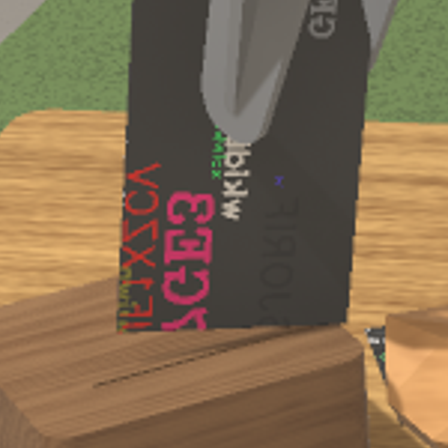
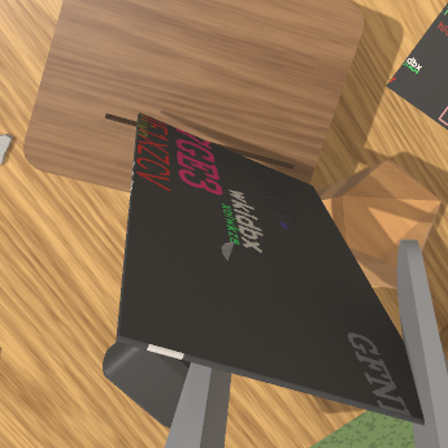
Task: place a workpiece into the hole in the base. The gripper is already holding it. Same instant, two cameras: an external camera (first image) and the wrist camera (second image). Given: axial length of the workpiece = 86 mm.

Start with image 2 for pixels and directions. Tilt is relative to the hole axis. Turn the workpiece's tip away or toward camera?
away
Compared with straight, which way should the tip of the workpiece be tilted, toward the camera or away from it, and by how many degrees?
Away from the camera, 2°
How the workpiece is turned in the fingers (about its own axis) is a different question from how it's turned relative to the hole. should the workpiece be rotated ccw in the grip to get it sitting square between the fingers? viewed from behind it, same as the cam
yes
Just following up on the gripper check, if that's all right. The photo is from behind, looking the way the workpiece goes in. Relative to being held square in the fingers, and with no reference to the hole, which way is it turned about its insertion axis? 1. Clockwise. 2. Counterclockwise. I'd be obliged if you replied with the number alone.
1
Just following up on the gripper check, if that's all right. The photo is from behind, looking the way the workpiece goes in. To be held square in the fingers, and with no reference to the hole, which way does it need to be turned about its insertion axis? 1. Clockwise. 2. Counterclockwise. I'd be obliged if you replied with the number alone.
2
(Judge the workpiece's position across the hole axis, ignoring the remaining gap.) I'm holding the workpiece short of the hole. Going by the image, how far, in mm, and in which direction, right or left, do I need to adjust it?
8 mm, left
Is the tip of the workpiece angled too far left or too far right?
Too far left
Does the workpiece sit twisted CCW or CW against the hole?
It sits twisted 11° CW.
